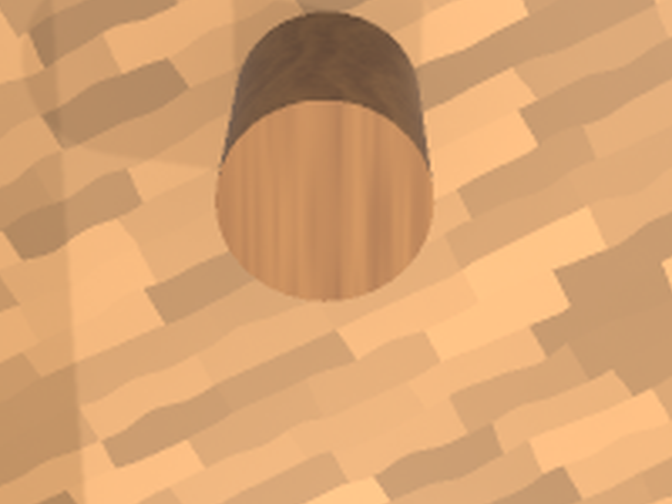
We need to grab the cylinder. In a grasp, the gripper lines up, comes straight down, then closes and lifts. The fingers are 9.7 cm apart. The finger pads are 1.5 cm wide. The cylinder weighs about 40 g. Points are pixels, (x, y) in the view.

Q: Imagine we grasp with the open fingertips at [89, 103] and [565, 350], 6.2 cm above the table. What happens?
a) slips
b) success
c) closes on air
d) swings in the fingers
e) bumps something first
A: c
